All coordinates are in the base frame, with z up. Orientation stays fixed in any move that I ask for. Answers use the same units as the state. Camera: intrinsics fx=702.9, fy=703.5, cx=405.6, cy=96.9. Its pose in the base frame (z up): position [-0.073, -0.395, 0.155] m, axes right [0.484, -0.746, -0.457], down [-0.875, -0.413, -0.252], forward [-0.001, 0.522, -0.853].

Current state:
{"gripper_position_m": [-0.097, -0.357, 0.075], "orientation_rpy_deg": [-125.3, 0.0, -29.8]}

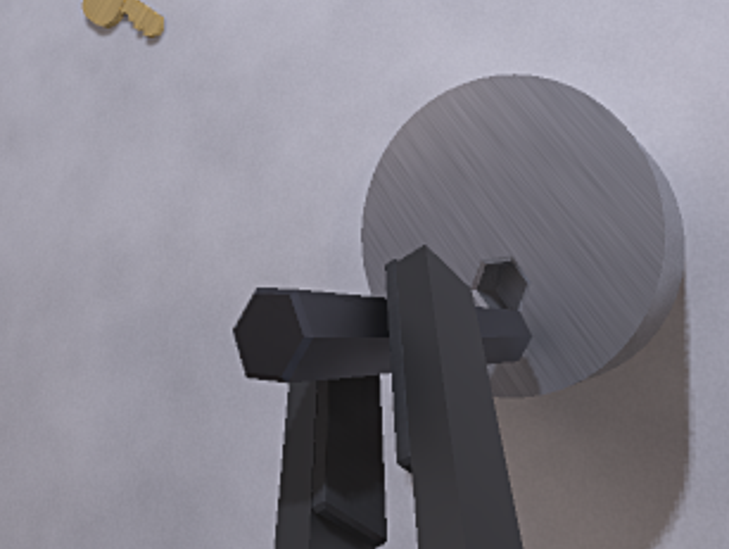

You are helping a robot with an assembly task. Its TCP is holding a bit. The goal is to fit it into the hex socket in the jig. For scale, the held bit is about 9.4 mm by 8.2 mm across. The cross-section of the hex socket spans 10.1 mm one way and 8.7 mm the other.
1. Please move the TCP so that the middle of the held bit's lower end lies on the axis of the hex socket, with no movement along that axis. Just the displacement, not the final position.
[0.005, 0.007, 0.000]
